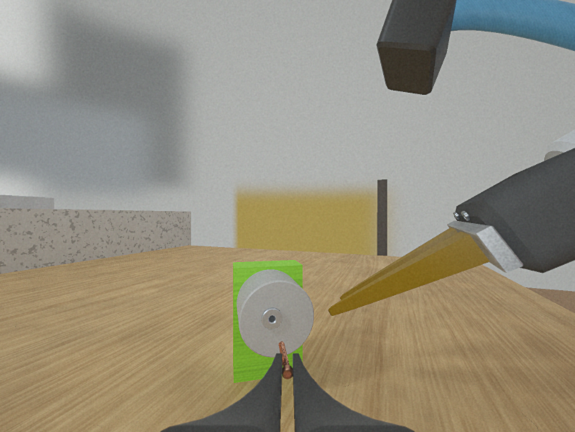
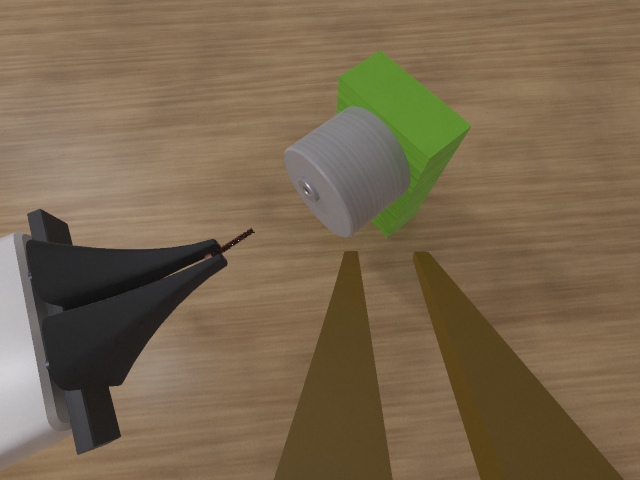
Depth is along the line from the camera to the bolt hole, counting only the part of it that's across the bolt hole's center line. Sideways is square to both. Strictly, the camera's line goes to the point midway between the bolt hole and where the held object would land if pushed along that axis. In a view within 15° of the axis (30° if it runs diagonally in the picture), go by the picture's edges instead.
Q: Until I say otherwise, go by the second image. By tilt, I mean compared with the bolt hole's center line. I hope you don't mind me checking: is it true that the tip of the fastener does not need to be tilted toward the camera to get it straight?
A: Yes

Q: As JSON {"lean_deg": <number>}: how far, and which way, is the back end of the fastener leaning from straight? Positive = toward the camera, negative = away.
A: {"lean_deg": -4.8}

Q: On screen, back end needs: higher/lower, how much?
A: Lower, 3.2°

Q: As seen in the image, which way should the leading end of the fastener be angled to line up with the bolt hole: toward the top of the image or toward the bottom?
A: top

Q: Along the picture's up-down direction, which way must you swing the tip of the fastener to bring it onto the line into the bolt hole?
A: Upward

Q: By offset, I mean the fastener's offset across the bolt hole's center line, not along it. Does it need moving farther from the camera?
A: No.

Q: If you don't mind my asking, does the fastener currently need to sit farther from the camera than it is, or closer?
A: closer

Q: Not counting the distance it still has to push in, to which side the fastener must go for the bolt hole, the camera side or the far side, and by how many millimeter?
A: To the camera side, 1 mm.
